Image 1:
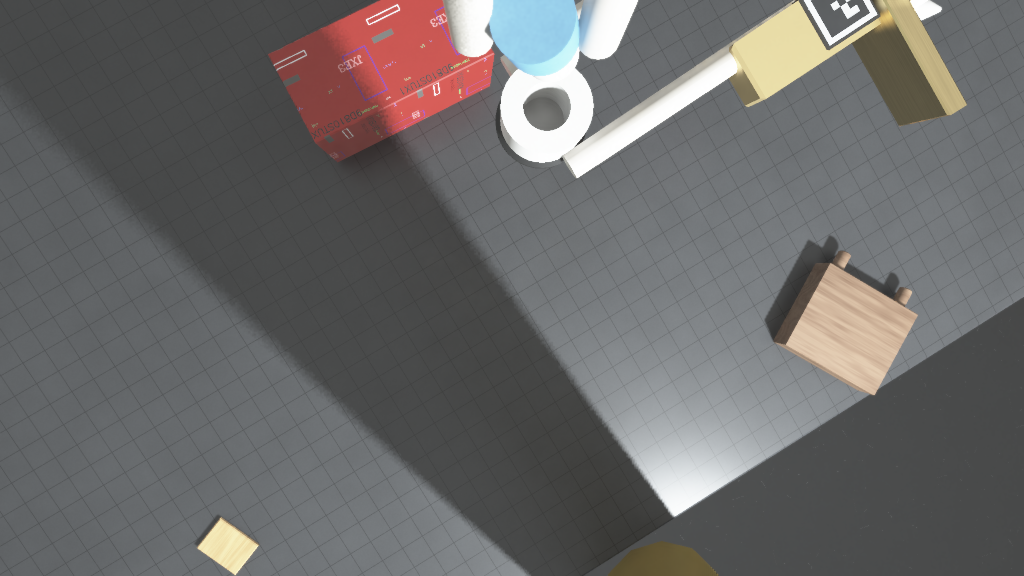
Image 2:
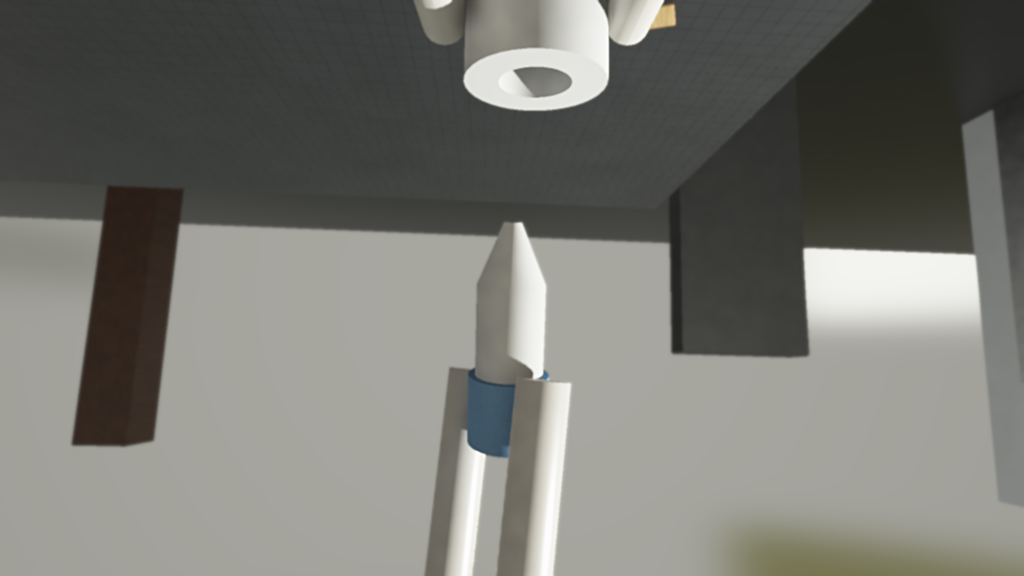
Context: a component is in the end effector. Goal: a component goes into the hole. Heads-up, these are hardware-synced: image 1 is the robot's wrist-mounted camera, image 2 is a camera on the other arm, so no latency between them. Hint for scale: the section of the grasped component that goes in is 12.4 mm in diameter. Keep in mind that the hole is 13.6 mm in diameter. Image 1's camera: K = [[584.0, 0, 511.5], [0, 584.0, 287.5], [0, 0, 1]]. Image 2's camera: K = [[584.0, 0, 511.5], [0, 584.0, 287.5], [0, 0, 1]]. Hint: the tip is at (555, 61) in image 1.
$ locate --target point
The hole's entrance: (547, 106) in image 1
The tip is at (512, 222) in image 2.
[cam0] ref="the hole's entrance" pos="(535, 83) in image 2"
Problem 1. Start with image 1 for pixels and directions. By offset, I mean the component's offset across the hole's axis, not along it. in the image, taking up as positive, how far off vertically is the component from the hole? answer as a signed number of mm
+4.5 mm

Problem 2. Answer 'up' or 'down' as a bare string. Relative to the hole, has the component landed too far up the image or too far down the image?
up

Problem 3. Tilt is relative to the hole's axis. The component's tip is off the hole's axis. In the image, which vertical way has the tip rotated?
Up

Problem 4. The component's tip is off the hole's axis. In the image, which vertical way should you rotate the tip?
Down

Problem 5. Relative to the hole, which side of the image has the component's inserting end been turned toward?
Right

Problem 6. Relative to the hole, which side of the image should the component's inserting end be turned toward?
Left

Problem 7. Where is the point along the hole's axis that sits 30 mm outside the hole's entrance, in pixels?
(558, 77)

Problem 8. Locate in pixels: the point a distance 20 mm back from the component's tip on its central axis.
(546, 43)

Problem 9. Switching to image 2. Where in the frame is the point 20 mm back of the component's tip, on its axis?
(509, 333)

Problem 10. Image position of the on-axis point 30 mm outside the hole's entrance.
(534, 244)

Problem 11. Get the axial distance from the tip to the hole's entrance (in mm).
26.5

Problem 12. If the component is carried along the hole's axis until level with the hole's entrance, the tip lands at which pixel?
(514, 77)

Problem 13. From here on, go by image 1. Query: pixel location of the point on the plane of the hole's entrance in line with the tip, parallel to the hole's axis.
(546, 90)
